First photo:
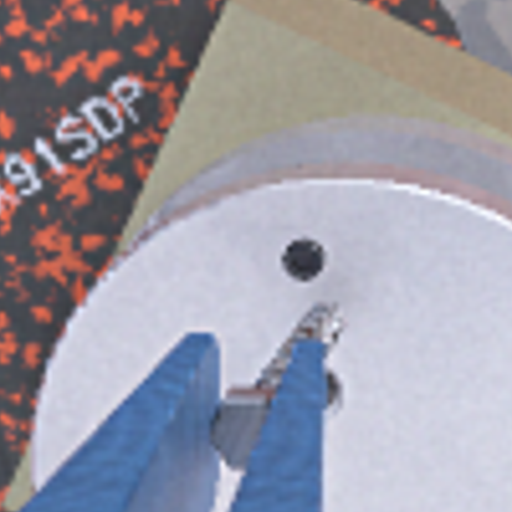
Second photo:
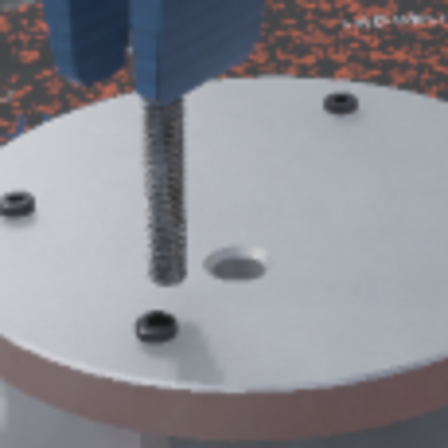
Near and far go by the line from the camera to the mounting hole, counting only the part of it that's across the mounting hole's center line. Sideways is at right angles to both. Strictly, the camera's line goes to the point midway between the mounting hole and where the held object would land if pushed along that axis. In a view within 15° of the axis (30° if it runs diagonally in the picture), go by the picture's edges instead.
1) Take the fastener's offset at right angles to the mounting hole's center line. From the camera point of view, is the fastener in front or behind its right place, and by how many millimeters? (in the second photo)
In front, 6.1 mm
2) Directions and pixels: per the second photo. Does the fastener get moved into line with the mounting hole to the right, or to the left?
right
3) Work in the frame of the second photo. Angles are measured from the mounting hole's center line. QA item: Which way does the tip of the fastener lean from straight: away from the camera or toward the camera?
The tip leans 5° away from the camera.
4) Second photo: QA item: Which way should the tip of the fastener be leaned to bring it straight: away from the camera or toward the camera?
The tip should be leaned 5° toward the camera.
